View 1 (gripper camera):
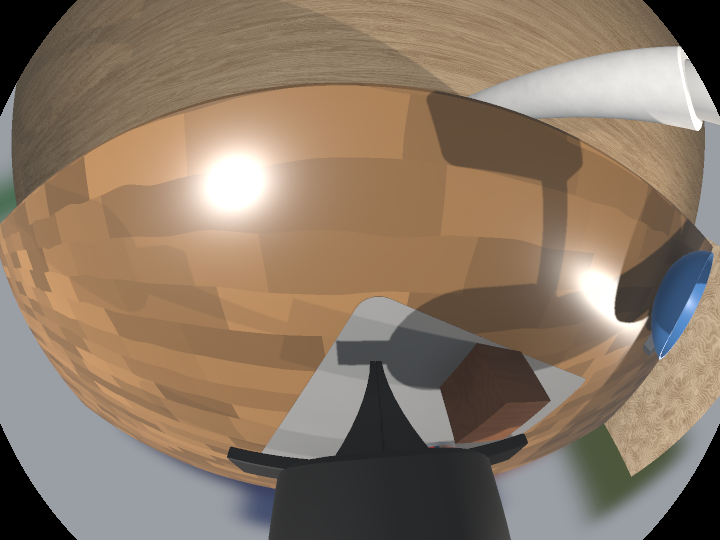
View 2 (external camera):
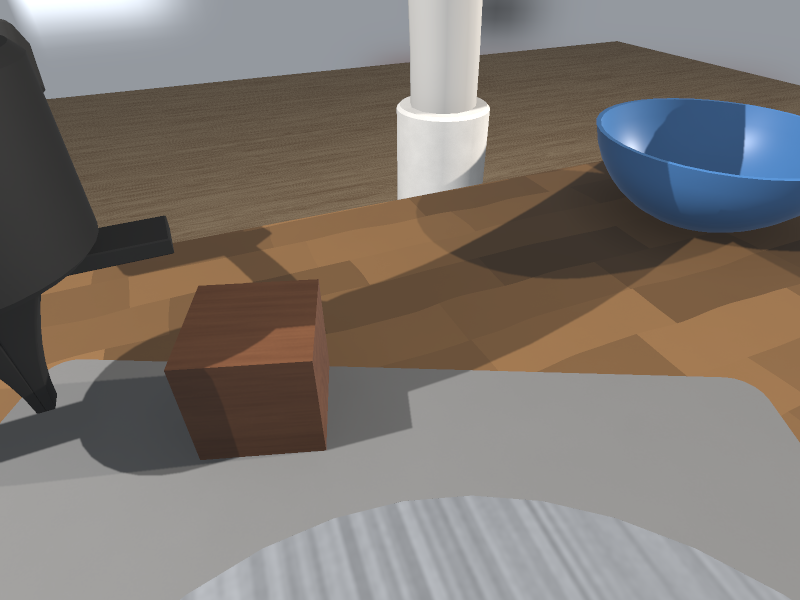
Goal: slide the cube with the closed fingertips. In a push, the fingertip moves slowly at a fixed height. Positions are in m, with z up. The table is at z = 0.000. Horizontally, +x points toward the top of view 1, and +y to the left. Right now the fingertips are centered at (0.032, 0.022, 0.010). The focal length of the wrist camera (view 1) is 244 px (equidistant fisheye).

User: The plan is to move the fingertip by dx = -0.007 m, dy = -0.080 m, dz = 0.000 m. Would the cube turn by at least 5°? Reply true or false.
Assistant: true

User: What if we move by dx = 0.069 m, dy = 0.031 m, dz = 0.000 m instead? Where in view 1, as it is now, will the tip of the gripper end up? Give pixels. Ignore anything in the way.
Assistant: (303, 247)

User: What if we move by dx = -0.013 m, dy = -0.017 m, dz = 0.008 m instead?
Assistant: (405, 388)
